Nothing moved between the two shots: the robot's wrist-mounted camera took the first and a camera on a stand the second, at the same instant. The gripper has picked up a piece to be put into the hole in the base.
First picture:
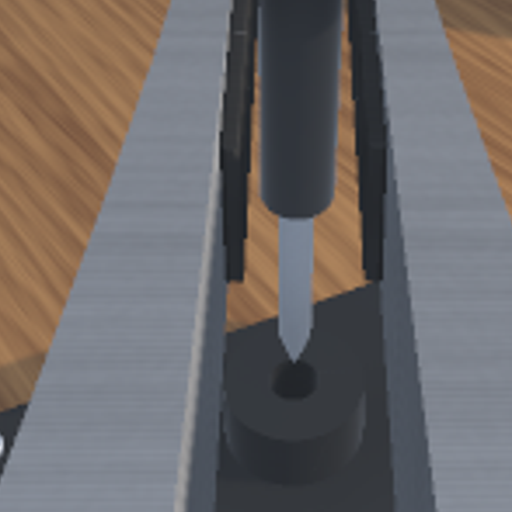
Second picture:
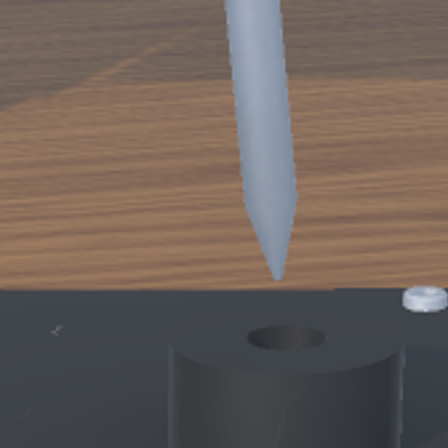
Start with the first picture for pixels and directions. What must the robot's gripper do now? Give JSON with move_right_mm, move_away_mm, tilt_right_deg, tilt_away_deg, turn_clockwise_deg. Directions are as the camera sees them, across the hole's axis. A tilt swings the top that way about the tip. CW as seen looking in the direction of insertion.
{"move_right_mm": -0.1, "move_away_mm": 0.8, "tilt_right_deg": -1, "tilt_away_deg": 6, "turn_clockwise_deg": 0}
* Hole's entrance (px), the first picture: (293, 379)
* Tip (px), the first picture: (294, 360)
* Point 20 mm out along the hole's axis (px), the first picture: (292, 275)
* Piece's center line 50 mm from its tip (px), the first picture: (299, 95)
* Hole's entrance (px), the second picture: (286, 338)
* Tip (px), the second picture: (278, 279)
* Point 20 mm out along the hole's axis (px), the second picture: (291, 93)
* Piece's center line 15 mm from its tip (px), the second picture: (261, 95)
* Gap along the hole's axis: 4.9 mm
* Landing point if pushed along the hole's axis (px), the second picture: (277, 337)
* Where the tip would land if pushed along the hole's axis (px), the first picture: (294, 384)
